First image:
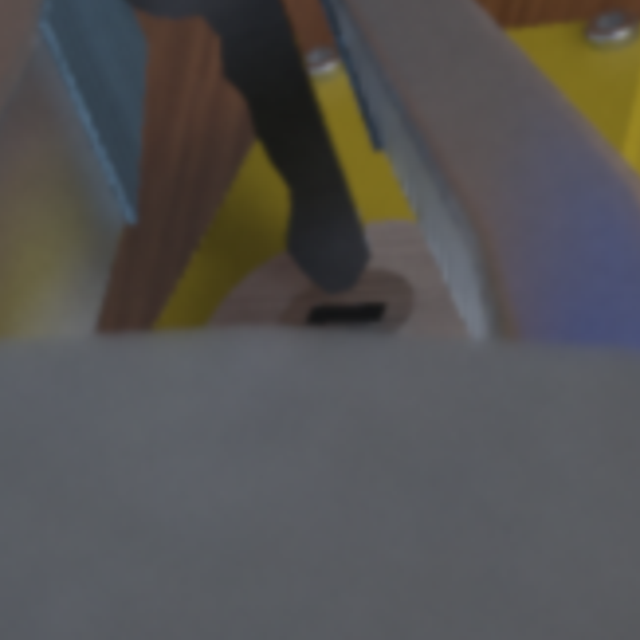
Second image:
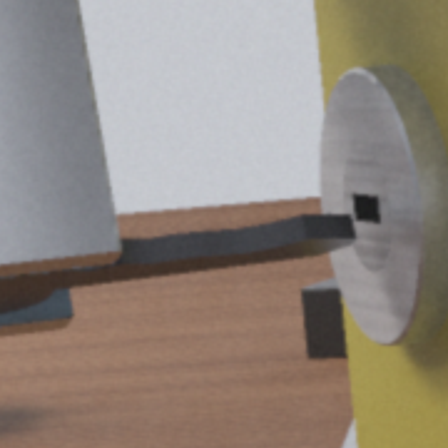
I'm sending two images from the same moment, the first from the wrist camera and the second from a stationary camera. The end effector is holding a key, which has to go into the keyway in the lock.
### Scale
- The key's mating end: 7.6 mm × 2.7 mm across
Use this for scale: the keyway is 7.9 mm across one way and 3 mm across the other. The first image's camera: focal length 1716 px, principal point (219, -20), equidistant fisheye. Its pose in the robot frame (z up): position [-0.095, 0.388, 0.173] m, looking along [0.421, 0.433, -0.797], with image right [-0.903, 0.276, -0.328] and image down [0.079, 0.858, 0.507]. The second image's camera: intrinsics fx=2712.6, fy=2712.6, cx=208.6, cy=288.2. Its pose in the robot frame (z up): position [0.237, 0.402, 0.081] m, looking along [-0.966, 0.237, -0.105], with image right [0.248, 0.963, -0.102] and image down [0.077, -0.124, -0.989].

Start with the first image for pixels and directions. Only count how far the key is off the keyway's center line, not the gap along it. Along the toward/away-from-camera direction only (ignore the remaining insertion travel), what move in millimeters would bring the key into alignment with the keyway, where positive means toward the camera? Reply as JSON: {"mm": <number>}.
{"mm": 2.0}
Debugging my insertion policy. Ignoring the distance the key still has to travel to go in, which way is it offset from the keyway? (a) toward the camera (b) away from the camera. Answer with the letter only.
b
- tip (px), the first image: (340, 283)
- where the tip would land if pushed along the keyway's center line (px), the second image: (370, 227)
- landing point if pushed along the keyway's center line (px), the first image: (347, 300)
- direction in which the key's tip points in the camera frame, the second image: [0.95, -0.13, 0.28]
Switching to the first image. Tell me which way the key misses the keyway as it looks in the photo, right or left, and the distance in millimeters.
Right, 0.6 millimeters
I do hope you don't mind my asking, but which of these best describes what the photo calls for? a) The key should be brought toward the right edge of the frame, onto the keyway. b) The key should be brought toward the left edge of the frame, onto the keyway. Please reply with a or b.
b
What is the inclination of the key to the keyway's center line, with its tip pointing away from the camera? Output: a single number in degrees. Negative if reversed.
0
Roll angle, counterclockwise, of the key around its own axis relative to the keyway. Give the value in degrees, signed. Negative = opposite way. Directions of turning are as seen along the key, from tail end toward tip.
20
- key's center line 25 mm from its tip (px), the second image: (122, 259)
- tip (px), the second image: (351, 230)
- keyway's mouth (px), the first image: (345, 314)
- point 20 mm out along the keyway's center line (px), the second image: (186, 231)
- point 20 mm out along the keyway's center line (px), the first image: (281, 143)
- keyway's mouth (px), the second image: (366, 208)
